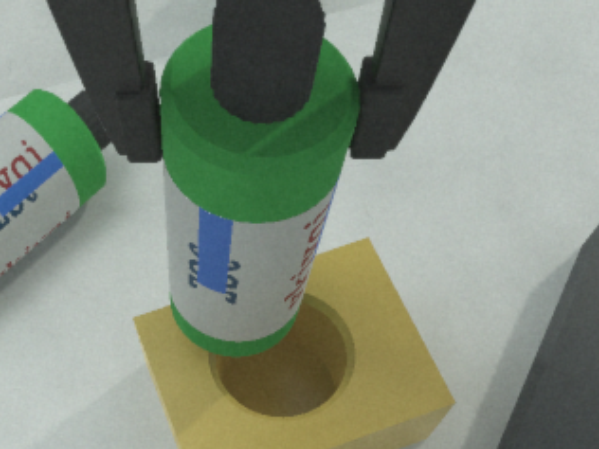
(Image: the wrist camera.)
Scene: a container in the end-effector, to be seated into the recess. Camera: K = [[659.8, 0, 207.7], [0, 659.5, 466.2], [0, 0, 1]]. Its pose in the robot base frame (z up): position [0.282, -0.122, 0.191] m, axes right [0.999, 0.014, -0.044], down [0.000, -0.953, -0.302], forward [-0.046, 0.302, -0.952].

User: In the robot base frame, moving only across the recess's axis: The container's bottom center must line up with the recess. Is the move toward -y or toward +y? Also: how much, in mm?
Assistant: -y, 14 mm
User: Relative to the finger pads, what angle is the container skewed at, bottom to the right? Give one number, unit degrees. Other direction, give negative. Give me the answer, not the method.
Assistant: -4
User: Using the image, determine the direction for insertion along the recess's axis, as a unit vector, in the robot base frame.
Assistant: [0.00, 0.00, -1.00]
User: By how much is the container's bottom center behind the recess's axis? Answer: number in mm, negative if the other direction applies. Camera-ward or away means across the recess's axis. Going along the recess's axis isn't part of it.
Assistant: 13
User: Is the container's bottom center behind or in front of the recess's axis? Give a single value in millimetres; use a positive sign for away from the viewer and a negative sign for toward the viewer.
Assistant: 13
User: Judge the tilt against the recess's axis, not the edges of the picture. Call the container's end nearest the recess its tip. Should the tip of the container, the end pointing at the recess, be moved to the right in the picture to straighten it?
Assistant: Yes
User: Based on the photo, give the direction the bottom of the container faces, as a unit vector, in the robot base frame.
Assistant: [-0.07, 0.01, -1.00]
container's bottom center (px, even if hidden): x=233, y=302
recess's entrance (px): x=281, y=353
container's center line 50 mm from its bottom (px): x=250, y=172
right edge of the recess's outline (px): x=348, y=356
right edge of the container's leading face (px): x=290, y=306
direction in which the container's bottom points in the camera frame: [-0.03, 0.29, 0.96]
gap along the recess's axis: 4 mm
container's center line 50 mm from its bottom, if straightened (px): x=232, y=169
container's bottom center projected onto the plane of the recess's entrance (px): x=234, y=309
